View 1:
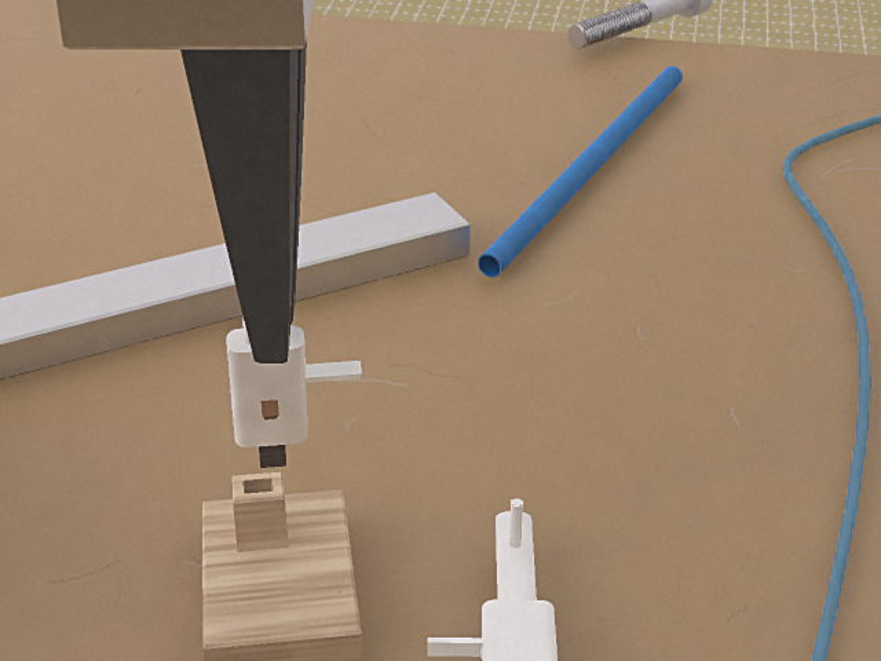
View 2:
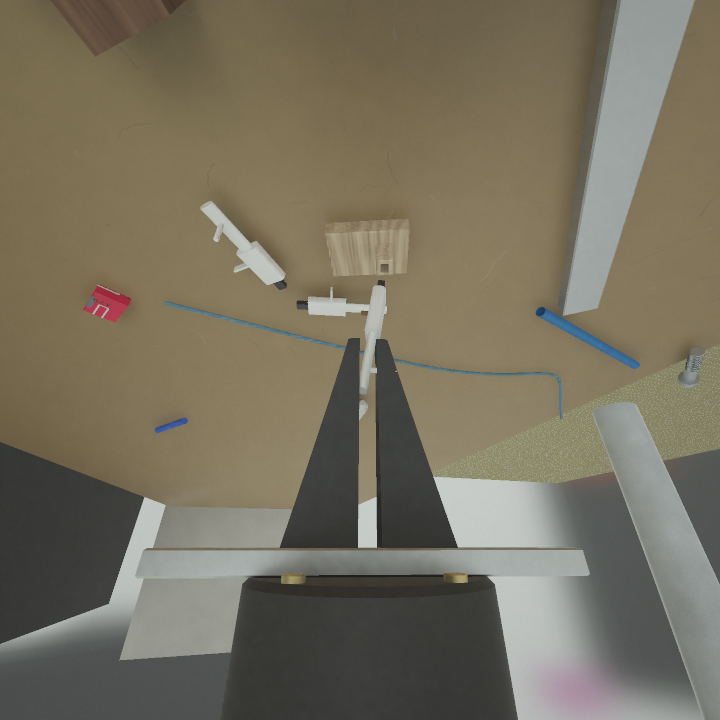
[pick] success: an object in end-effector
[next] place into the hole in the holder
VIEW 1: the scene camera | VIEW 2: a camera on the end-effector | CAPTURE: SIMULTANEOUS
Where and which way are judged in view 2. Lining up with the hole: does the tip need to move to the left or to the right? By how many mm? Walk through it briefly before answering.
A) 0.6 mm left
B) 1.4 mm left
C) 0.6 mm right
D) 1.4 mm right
Tip at (381, 283), hole at (384, 268)
Gap along the axis ≈ 6.2 mm
Pushed straight in, it lands at (381, 273)
Its miss has a component of 3.3 px to the left
Scale that way ≈ 2.28 px/mm
Offset = 3.3 / 2.28 = 1.4 mm
Answer: D
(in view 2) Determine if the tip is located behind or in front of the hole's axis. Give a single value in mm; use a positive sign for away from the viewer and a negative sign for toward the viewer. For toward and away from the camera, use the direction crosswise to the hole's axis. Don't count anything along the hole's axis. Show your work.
View 2: tip at (381, 283), hole at (384, 268)
View 1: tip at (272, 460), hole at (258, 485)
Let g be the gap along the axis, d the offset away from view 2's camera, and s the offset to the right in view 2
s ≈ -1.5 mm
In view 2 it looks 6.3 mm out along the axis: 0.69 g + 0.73 d + 0.01 s = 6.3
In view 1 it looks 2.8 mm across the axis (right is positive): 1.0 d + 0.01 s = 2.8
Solving: g = 6.2 mm, d = 2.8 mm
Answer: 2.8
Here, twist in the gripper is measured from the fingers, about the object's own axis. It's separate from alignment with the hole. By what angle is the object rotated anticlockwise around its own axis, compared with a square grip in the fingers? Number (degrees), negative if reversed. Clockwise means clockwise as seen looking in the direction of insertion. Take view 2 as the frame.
8
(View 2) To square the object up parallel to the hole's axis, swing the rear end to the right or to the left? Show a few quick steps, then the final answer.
Tip at (381, 283)
50 mm back along its center line: (362, 388)
If it were straight, that would be at (385, 388)
The difference has a component of 22.6 px to the left
At about 2.83 px/mm, that's 22.6 / 2.83 = 8.0 mm
Its rear end leans asin(8.0 / 50) = 9° that way, so its tip points to the right
Answer: Right
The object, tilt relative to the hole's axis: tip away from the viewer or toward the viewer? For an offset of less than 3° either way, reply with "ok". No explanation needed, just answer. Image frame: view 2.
ok
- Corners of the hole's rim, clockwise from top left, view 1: (243, 480), (272, 477), (273, 491), (243, 493)
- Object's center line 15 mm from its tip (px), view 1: (269, 397)
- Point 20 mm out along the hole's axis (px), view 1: (249, 389)
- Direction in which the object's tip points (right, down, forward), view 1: [-0.04, 0.74, 0.67]
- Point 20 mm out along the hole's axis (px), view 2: (386, 303)
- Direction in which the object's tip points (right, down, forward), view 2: [0.16, -0.86, 0.49]
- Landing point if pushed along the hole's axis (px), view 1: (275, 489)
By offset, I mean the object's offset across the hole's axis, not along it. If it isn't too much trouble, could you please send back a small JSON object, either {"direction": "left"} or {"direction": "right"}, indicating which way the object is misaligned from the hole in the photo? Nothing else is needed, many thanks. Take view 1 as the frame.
{"direction": "right"}
